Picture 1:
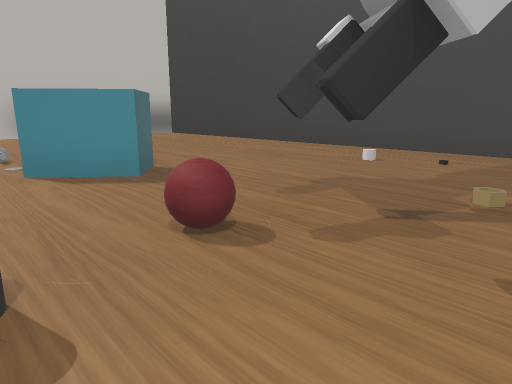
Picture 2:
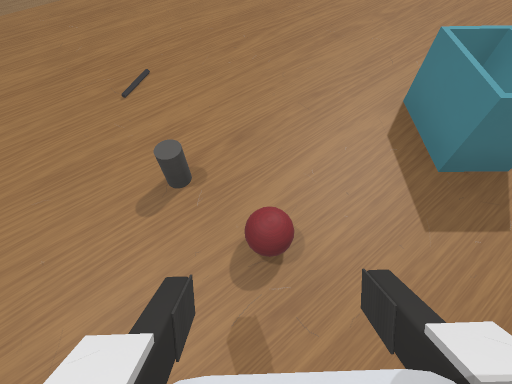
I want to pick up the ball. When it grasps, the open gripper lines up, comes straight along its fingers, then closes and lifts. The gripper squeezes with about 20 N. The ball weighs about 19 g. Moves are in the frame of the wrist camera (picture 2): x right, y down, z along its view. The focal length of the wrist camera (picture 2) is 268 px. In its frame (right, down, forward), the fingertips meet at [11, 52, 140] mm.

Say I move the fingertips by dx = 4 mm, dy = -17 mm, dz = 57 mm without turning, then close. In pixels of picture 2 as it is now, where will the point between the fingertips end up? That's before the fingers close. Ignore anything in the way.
[277, 238]

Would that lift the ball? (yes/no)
no

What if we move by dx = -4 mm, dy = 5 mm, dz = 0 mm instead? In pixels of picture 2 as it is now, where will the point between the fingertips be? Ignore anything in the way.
[269, 300]

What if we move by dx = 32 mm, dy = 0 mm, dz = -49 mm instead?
[384, 345]

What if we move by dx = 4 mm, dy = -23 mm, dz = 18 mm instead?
[281, 240]

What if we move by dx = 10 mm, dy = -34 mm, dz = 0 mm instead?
[296, 226]

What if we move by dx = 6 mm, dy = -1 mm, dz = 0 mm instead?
[289, 290]

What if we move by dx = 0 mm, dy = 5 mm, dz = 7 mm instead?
[276, 296]

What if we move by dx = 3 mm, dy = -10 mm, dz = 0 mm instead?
[282, 272]

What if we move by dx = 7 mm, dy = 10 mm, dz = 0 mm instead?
[291, 309]
